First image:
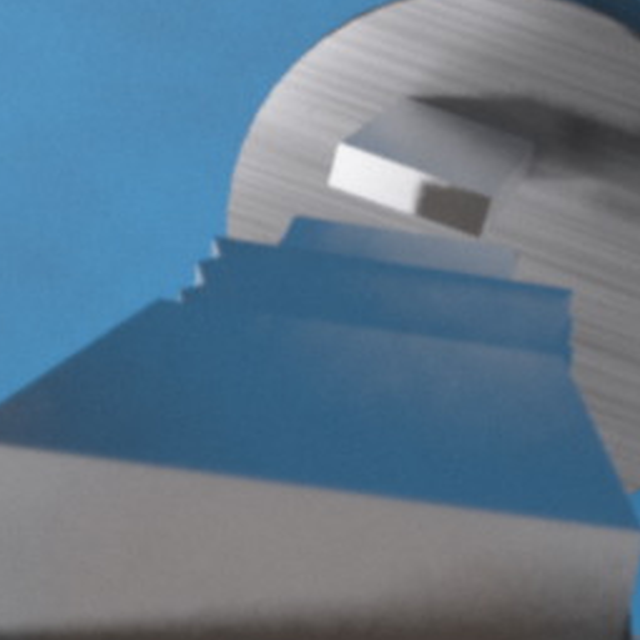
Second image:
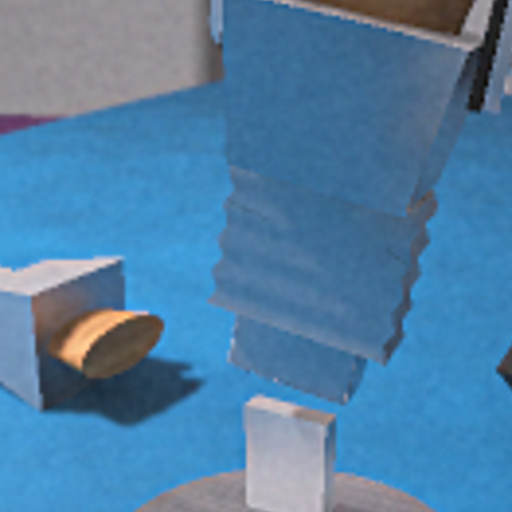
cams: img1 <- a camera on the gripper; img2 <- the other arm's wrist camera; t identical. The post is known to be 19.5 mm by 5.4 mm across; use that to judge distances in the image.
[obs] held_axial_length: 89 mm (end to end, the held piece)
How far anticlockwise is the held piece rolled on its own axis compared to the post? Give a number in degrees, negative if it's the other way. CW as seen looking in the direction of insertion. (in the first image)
8
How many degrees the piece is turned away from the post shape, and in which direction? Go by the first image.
8° counterclockwise
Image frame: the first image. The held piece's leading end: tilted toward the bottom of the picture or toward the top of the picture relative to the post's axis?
Up
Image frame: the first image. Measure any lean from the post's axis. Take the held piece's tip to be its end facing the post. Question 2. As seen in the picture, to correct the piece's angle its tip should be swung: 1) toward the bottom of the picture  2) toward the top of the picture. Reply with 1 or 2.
1
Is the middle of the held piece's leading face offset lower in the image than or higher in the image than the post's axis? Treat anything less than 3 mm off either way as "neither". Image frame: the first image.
Lower
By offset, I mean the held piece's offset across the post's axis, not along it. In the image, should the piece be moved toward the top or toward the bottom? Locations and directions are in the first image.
Top
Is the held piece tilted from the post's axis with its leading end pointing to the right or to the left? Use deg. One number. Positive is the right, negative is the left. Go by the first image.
-10
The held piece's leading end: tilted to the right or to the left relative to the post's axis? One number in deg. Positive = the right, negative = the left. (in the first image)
-10
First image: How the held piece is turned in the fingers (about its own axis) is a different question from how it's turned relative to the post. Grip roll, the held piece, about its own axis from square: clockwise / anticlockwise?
Clockwise
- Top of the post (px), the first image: (409, 191)
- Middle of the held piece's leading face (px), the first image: (399, 277)
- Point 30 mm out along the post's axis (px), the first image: (323, 277)
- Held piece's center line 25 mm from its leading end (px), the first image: (370, 382)
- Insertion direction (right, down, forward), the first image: [0.17, -0.30, 0.94]
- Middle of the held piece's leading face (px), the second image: (294, 373)
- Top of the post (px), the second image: (290, 410)
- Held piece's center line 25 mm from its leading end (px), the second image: (319, 260)
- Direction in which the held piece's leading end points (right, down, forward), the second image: [-0.20, 0.89, 0.41]
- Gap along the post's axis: 11.7 mm
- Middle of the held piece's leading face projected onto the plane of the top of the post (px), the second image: (293, 425)
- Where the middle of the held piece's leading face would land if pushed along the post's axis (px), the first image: (427, 244)
